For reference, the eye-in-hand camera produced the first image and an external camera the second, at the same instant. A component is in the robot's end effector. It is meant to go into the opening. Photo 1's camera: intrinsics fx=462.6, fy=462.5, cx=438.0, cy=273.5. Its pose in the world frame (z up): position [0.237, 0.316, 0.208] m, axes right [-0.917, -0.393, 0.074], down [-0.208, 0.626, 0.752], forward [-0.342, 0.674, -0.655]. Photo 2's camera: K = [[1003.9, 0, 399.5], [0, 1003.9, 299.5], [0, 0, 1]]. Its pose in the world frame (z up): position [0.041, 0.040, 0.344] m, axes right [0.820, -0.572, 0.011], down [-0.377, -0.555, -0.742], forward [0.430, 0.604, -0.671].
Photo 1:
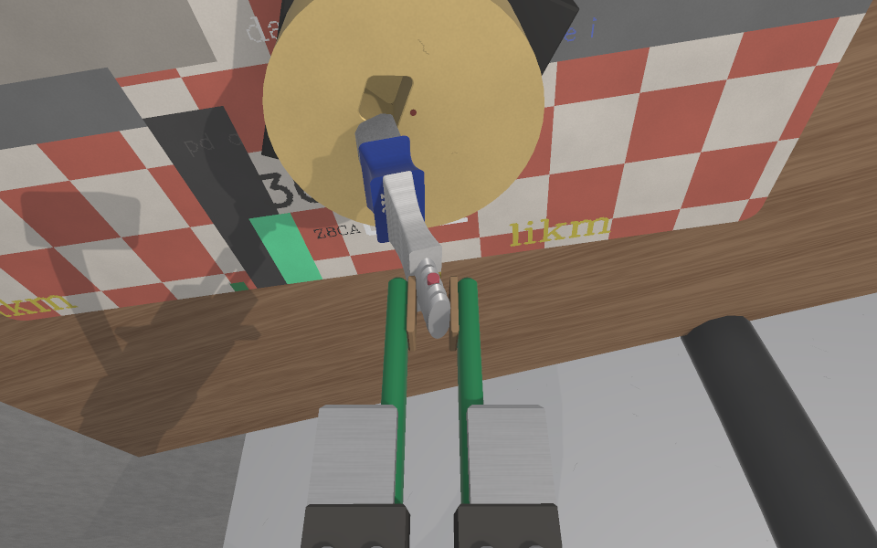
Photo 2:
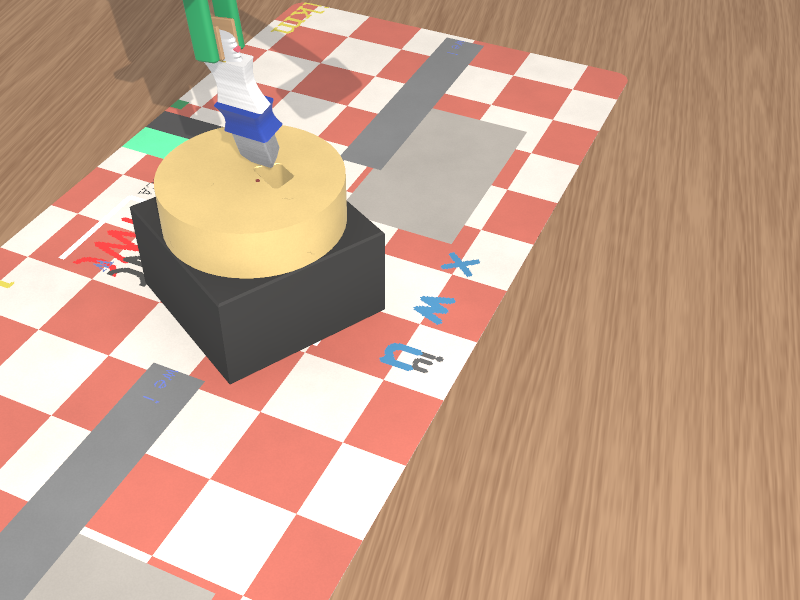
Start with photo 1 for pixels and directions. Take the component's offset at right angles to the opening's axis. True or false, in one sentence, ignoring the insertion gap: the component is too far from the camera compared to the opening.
True, it is too far from the camera.
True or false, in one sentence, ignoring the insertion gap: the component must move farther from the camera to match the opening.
False, it must not move farther from the camera.
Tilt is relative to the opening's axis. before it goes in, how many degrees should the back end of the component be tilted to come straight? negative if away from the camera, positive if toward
+3.4°
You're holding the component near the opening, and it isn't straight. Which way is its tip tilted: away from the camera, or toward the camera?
toward
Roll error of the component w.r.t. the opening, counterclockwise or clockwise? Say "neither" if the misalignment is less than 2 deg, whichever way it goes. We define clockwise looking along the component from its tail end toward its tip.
Counterclockwise
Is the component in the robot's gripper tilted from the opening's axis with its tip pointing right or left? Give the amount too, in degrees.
13.6 deg left
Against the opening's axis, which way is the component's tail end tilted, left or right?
Right
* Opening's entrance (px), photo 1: (383, 102)
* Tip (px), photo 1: (372, 133)
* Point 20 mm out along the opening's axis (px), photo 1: (383, 139)
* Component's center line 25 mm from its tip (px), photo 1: (391, 186)
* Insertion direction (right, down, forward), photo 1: [-0.07, -0.75, 0.66]
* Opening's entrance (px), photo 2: (275, 173)
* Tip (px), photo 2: (265, 159)
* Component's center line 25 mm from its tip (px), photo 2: (249, 118)
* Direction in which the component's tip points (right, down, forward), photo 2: [0.18, 0.62, 0.76]
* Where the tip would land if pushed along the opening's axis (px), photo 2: (266, 163)
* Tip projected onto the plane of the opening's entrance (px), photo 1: (372, 129)
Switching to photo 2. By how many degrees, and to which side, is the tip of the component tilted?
12.2° to the right
